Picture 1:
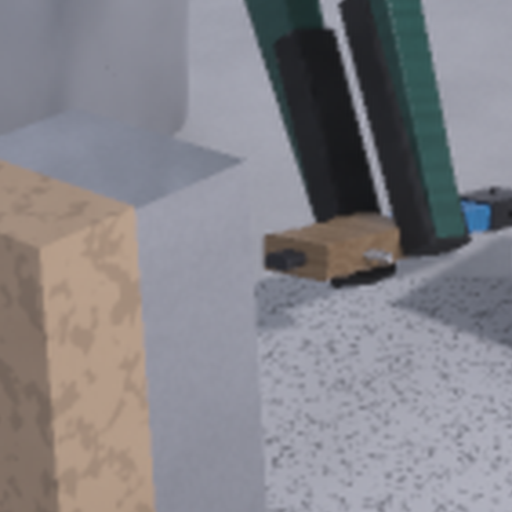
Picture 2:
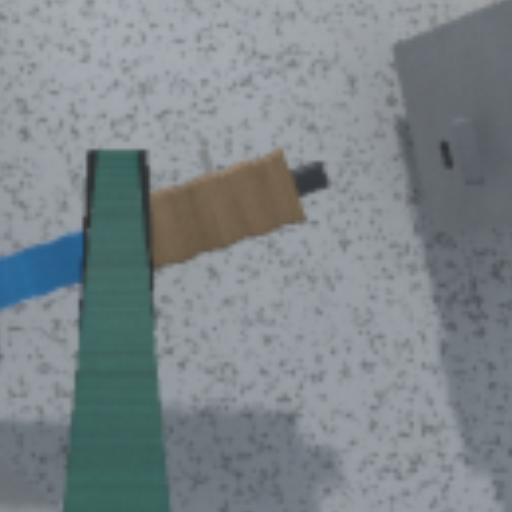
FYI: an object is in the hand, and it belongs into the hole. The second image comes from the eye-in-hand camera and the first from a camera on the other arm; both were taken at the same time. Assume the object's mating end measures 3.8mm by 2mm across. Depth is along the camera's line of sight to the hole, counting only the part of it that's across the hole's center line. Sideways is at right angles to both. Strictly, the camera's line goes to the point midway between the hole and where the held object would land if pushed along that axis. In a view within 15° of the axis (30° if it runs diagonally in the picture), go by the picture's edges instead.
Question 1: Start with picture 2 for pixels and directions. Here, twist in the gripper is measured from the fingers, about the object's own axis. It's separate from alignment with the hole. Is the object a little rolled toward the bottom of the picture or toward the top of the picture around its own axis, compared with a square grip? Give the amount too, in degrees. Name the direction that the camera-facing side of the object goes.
Hard to tell from this view: somewhere between 48.0° up and 14.0° up. A closer look or another angle would help.

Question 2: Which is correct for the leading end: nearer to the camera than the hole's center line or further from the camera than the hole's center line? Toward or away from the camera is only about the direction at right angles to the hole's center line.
Nearer

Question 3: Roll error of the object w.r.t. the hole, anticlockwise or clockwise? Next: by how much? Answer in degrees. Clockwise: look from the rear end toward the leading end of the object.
Can't tell exactly from this view: somewhere between 33.0° clockwise and 1.0° anticlockwise. I'd look again from closer, or from another side.

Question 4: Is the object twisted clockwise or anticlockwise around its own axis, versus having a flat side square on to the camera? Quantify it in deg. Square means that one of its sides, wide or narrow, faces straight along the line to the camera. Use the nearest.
Hard to tell from this view: somewhere between 30.0° clockwise and 33.0° anticlockwise. A closer look or another angle would help.

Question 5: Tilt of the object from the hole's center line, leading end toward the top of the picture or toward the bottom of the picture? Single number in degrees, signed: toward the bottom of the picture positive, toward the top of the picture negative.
-7.8

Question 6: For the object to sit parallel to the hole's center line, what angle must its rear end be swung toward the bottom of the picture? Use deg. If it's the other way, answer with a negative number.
-7.8

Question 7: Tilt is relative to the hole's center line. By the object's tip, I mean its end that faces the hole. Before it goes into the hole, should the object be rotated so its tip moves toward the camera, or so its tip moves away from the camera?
It should be rotated so its tip moves away from the camera.

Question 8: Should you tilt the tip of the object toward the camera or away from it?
away

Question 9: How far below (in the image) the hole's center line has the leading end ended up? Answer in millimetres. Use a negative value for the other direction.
-0.6
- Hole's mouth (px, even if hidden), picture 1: [169, 336]
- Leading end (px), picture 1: [275, 262]
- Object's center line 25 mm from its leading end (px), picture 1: [374, 238]
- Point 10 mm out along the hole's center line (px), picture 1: [224, 307]
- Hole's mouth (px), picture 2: [446, 155]
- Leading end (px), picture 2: [325, 173]
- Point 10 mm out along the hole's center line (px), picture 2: [380, 167]
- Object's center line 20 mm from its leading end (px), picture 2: [184, 220]
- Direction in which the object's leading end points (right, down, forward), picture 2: [0.95, -0.31, 0.02]
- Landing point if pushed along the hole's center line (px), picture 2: [454, 149]
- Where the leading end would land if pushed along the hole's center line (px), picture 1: [171, 314]

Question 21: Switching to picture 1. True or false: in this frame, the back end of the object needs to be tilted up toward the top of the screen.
True

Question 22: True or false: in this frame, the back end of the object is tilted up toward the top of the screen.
False
